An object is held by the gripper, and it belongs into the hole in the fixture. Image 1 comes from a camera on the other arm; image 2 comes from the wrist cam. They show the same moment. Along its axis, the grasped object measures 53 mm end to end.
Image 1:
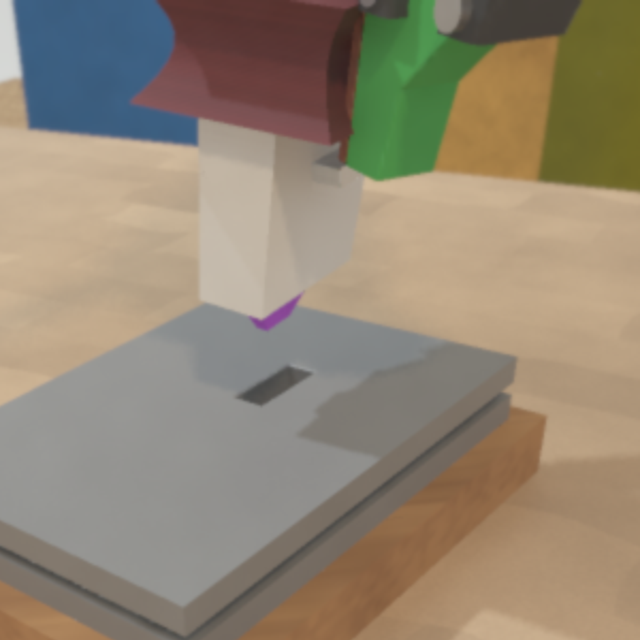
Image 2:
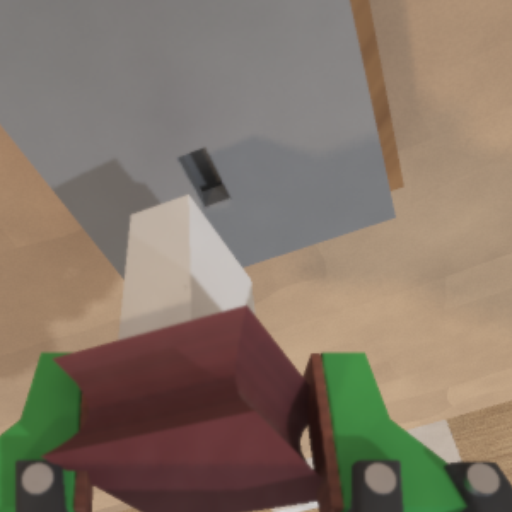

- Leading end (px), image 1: (273, 321)
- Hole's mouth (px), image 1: (275, 383)
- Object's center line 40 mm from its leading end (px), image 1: (296, 71)
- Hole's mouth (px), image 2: (205, 179)
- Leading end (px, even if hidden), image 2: (193, 219)
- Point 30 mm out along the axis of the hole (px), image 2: (225, 288)
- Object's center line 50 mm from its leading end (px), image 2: (200, 458)
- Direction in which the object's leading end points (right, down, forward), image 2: [0.00, -0.81, 0.59]
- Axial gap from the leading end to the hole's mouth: 0.0142 m
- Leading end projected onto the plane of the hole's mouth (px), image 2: (185, 170)
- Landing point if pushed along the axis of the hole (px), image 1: (273, 396)
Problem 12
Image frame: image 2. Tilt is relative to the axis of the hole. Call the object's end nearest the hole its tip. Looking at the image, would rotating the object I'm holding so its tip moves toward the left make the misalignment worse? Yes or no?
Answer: No
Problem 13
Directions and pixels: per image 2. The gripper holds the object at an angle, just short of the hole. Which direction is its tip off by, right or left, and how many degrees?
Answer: Right, 6 degrees
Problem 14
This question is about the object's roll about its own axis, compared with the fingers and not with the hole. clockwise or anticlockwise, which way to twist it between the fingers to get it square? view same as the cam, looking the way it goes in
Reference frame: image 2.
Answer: clockwise
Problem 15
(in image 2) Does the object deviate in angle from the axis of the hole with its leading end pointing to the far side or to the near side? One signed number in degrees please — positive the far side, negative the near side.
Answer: -1
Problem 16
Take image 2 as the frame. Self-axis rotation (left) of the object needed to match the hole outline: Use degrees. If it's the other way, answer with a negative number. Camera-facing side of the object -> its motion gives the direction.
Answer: -5
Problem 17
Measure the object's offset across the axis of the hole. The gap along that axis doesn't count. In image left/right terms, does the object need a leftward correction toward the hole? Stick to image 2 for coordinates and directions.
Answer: No
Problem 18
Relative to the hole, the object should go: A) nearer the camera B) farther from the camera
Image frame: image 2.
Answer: B
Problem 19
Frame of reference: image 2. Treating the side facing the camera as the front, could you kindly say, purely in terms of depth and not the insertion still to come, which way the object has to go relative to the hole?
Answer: Toward the back
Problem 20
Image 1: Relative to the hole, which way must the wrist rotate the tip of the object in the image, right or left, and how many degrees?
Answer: Right, 5 degrees
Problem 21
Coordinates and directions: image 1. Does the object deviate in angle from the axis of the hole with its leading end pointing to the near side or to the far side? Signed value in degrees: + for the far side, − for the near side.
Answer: 4
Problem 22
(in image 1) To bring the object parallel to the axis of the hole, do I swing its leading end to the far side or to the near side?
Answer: Near side
